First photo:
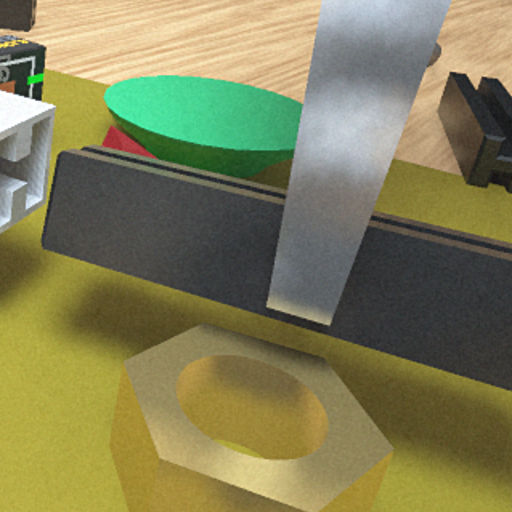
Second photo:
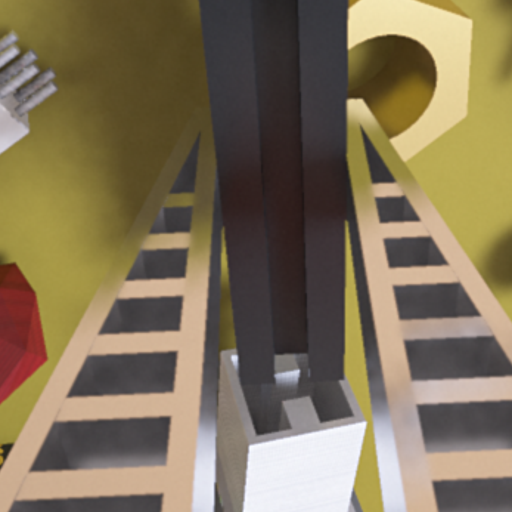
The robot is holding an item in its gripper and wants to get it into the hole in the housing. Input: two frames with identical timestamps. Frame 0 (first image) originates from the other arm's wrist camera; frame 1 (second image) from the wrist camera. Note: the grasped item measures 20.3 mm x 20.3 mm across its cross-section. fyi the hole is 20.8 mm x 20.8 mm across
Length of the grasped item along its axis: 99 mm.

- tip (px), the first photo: [64, 192]
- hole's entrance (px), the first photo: [21, 172]
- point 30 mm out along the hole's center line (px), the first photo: [149, 215]
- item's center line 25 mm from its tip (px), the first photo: [180, 223]
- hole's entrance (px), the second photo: [291, 385]
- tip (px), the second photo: [290, 345]
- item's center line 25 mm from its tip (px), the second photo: [286, 257]
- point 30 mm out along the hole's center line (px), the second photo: [304, 280]
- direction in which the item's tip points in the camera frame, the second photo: [0.04, 0.80, 0.60]
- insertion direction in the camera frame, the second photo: [-0.08, 0.82, 0.56]
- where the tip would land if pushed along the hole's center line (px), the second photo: [286, 380]
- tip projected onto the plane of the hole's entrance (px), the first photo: [22, 178]

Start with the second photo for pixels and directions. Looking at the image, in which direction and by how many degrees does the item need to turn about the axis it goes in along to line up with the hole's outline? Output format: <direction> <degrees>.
counterclockwise 15

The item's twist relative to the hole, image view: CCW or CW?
CW

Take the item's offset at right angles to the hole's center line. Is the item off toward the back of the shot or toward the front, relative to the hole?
Toward the back

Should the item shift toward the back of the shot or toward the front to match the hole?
Toward the front

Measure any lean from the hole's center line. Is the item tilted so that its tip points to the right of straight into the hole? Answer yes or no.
yes

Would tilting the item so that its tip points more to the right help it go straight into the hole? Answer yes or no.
no

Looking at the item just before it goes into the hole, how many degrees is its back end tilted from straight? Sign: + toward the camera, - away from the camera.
+3°

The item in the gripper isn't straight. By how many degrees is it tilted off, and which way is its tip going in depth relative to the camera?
3°, tip away from the camera
